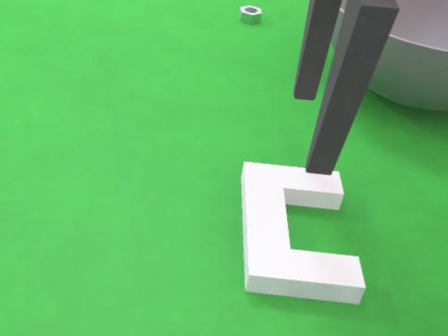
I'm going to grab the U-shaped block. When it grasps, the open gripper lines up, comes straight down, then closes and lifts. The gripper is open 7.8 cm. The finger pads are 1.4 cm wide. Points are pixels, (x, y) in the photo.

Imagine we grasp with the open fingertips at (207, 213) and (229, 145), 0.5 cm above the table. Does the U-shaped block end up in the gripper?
No.
